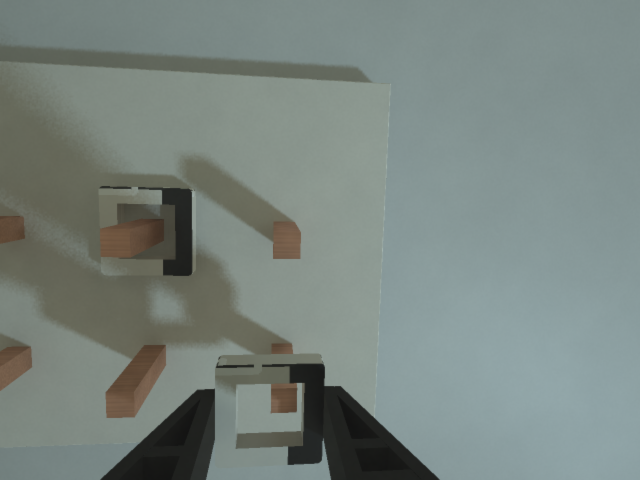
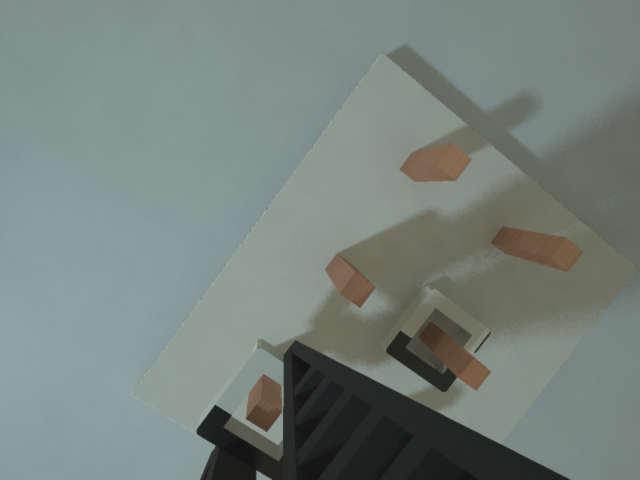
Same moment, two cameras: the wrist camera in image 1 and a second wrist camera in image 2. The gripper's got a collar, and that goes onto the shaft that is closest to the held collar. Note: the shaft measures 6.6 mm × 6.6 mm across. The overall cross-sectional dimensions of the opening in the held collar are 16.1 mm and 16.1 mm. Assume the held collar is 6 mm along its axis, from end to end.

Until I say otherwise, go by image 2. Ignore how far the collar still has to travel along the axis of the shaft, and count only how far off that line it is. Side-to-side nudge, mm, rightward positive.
-2 mm
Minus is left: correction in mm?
-2 mm
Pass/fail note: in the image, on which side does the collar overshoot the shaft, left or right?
Right
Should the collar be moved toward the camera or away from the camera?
away from the camera
